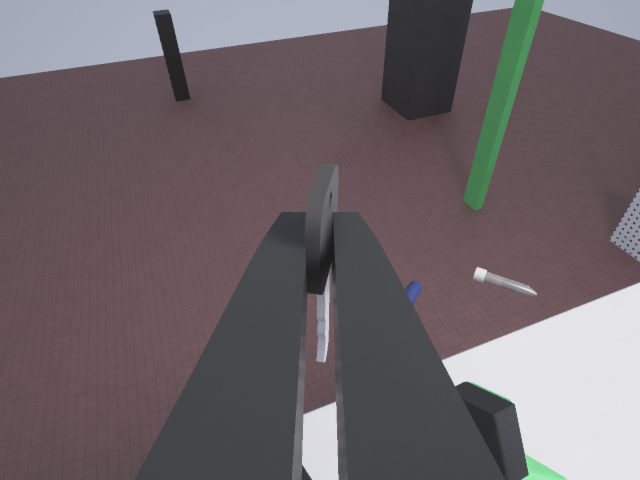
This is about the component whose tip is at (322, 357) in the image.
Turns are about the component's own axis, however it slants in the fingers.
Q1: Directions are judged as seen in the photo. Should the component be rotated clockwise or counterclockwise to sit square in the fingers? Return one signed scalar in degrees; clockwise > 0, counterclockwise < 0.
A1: -10
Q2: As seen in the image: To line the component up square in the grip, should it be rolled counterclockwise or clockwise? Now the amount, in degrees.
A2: 10° counterclockwise
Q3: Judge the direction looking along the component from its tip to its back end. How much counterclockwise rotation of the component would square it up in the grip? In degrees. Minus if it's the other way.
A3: -10
